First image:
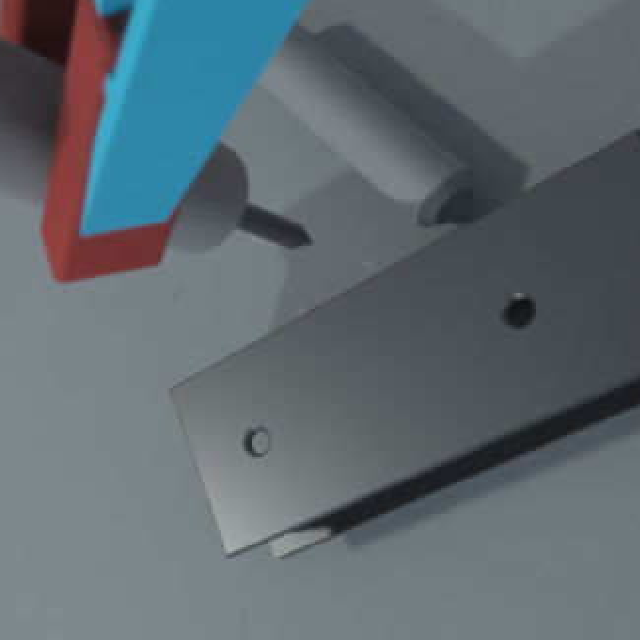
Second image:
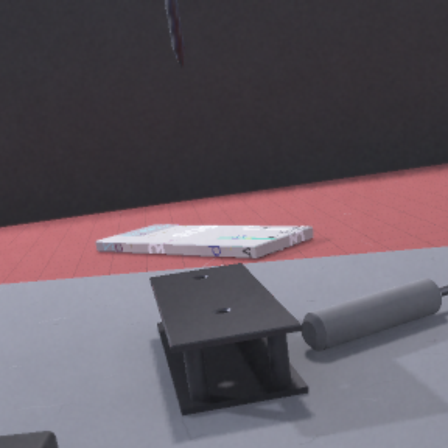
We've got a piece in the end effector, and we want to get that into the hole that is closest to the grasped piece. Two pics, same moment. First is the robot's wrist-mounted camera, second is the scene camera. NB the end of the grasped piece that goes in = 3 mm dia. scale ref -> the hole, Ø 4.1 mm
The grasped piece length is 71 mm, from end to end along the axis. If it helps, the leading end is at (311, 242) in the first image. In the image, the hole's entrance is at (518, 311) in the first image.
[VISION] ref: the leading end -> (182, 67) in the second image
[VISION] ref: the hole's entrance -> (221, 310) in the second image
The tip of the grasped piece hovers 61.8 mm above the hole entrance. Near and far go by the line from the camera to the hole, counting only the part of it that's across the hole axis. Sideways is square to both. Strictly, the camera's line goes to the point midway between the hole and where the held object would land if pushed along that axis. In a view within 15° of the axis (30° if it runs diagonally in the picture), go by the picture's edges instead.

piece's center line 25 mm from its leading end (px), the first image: (197, 197)
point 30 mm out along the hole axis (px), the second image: (206, 198)
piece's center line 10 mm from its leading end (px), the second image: (174, 23)
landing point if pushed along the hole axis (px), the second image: (215, 311)
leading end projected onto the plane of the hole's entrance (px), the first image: (522, 320)

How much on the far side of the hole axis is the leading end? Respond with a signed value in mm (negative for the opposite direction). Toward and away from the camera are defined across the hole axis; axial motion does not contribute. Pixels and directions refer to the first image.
-1.2

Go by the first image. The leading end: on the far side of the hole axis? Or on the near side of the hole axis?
near side

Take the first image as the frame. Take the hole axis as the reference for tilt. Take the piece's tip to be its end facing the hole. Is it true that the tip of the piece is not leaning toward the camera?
Yes

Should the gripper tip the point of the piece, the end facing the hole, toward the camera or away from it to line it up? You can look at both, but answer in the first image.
Toward the camera

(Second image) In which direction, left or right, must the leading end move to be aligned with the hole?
right
